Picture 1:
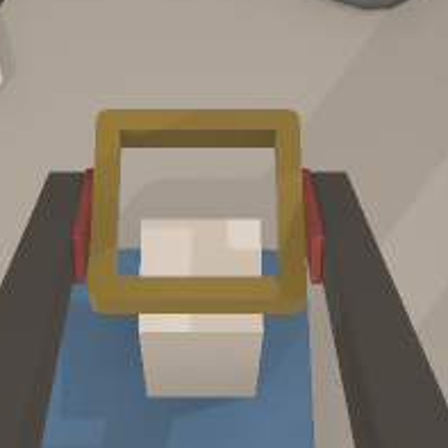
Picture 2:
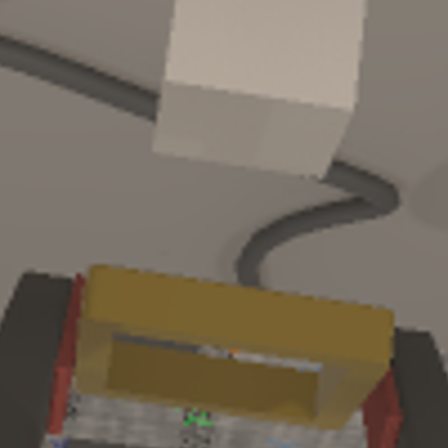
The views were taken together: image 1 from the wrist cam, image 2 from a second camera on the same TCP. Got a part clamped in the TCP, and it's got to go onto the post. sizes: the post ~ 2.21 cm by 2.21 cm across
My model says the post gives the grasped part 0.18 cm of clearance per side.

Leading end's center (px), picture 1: (197, 217)
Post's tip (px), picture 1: (200, 274)
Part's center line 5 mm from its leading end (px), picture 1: (197, 203)
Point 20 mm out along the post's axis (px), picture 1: (200, 227)
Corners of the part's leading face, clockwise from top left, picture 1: (99, 128), (296, 128), (304, 314), (90, 314)
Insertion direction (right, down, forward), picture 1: [0.00, 0.48, 0.88]
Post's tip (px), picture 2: (248, 132)
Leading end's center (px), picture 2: (227, 327)
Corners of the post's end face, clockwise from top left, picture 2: (164, 80), (354, 110), (323, 178), (151, 152)
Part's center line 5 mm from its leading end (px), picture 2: (221, 369)
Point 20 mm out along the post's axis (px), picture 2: (227, 288)
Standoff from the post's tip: 2.5 cm
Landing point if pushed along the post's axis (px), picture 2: (252, 131)
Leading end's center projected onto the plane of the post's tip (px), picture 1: (198, 276)
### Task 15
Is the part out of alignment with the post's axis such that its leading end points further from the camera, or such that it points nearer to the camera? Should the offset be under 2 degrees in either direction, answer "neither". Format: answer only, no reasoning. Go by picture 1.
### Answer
neither
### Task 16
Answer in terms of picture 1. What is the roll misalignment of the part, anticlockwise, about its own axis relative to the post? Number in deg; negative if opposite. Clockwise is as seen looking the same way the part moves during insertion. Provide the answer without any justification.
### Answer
0
